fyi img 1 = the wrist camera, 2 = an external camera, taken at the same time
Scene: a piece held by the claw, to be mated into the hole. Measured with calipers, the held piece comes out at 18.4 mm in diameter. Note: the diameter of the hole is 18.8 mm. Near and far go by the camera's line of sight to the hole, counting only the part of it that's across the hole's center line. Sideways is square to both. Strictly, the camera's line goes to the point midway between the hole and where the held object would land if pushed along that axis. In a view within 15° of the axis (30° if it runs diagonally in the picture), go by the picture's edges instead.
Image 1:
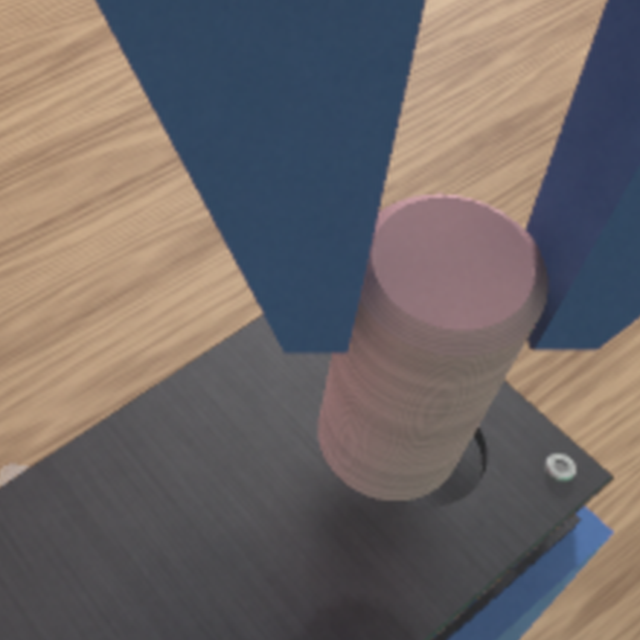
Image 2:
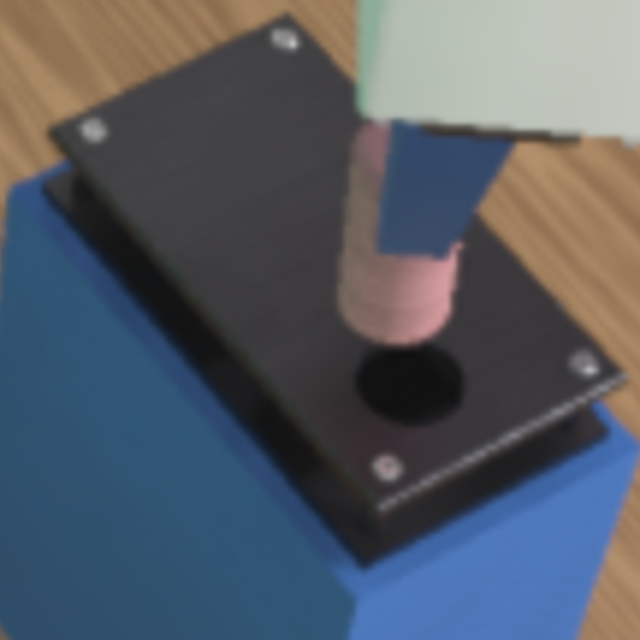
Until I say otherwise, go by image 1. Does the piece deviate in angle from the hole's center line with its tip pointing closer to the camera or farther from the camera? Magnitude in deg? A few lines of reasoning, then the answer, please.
If it were straight, the piece would be seen about 29° from end-on
It's seen about 25° from end-on
Its top leans 29 - 25 = 4° closer to the camera, so its tip points farther from the camera
Answer: farther, 4°

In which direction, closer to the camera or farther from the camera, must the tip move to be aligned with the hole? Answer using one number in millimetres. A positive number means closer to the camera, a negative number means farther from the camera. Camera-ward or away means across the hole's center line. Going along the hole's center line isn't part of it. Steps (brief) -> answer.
Image 1: tip at [387, 438], hole at [421, 446]
Image 2: tip at [393, 305], hole at [409, 381]
Let g be the gap along the axis, d the offset away from image 1's camera, and s the offset to the right in image 1
s ≈ -4.6 mm
In image 1 it looks -0.6 mm out along the axis: 0.49 g + 0.87 d + 0.03 s = -0.6
In image 2 it looks 11.6 mm out along the axis: 0.61 g - 0.16 d - 0.77 s = 11.6
Solving: g = 11.4 mm, d = -6.9 mm
Answer: -6.9

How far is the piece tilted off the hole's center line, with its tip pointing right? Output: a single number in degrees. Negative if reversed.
-2

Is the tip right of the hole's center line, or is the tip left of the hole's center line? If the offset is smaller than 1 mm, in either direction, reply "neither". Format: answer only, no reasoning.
left

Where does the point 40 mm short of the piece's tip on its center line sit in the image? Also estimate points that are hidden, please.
[449, 269]

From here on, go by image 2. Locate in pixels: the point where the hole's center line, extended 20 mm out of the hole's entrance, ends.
[428, 308]

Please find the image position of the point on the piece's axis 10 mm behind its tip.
[397, 268]

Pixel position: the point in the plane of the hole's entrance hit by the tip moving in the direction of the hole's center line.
[383, 346]

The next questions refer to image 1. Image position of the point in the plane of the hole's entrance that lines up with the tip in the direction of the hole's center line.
[376, 475]
